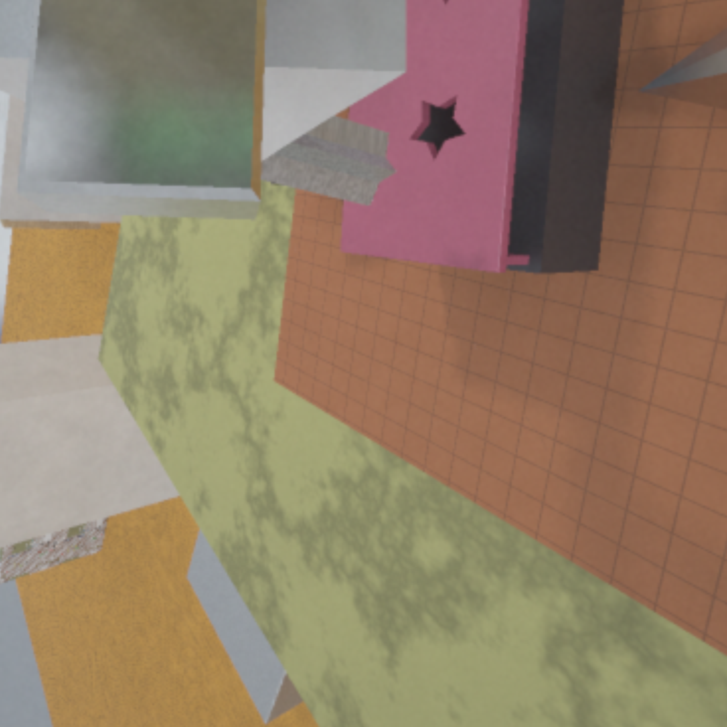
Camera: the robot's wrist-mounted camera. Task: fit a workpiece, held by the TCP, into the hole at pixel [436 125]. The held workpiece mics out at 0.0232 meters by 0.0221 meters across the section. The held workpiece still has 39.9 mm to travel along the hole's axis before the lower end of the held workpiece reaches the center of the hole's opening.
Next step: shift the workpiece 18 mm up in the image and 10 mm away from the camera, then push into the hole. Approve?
Not yet. Tilt the workpiece's rear end 6 deg down in the image and 11 deg towards the camera, pivoting on its leading end. Twist it 11 deg clockwise, as seen from its rear end. Then make that move, and slide it straight in.

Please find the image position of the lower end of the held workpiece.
[373, 169]

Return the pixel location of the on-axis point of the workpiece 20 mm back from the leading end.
[321, 155]

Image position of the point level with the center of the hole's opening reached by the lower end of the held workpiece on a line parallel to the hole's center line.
[449, 178]

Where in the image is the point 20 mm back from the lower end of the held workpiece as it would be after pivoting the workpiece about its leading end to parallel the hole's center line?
[328, 164]

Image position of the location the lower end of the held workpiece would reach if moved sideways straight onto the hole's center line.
[361, 111]
